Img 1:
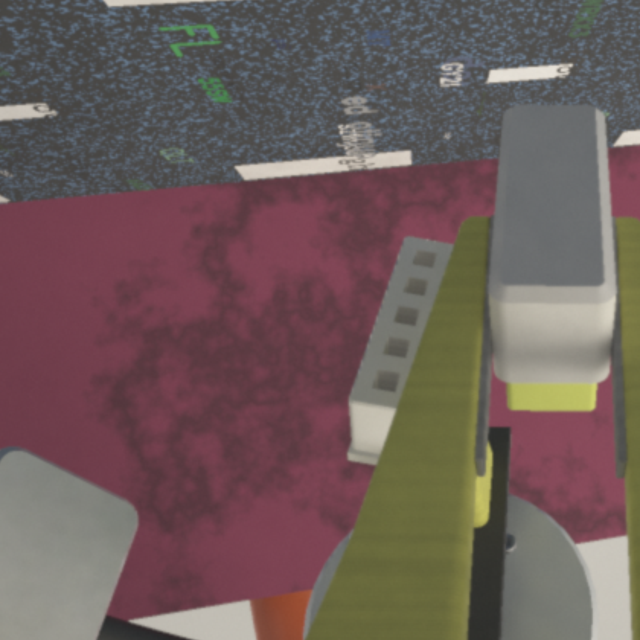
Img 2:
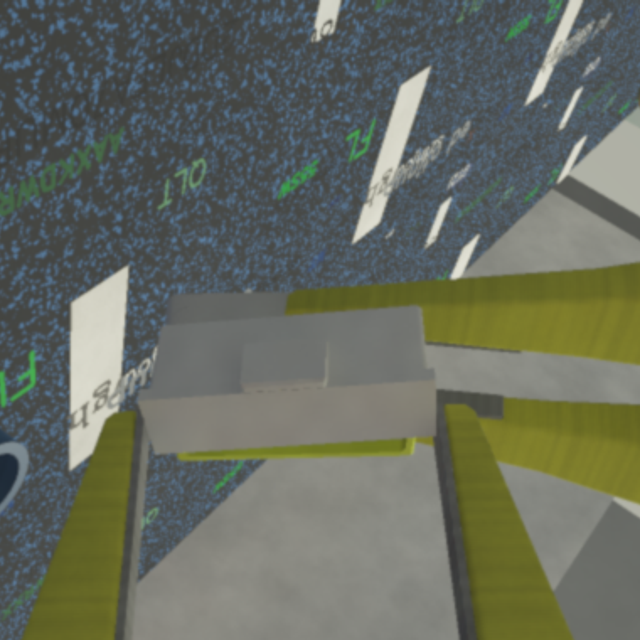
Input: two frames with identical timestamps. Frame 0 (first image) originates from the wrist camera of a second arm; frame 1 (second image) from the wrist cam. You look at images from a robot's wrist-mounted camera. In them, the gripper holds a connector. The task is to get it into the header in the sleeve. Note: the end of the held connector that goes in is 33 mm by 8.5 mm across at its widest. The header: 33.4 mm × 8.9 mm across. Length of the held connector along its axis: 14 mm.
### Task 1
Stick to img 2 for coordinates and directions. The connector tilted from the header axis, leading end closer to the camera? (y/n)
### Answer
no

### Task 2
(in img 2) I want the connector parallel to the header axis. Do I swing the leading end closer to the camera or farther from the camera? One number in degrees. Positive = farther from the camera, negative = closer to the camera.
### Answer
-7

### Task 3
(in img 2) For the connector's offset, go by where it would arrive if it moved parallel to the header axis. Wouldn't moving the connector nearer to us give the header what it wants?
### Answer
No

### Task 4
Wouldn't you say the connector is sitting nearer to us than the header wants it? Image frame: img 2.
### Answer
Yes

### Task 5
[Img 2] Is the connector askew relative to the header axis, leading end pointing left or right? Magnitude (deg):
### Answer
right, 3 degrees

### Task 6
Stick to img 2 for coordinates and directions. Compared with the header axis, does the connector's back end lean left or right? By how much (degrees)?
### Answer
left, 3 degrees

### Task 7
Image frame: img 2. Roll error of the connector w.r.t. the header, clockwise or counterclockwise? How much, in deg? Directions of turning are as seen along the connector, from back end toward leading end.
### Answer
counterclockwise, 6 degrees

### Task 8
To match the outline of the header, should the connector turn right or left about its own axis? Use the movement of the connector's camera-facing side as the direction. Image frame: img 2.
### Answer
right

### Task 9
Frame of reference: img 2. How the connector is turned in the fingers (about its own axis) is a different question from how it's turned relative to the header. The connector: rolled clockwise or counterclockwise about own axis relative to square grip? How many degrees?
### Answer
counterclockwise, 6 degrees
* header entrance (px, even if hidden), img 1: [552, 312]
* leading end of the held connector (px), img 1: [406, 315]
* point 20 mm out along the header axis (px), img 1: [551, 394]
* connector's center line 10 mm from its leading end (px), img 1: [406, 355]
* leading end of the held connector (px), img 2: [292, 340]
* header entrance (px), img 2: [295, 436]
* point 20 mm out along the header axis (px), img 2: [297, 553]
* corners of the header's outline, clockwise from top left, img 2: [178, 420], [410, 415], [404, 452], [185, 456]
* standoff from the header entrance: 1 mm
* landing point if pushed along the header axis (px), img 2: [292, 334]
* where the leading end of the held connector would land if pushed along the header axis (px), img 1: [406, 310]

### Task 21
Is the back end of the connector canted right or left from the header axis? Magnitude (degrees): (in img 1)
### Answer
left, 7 degrees
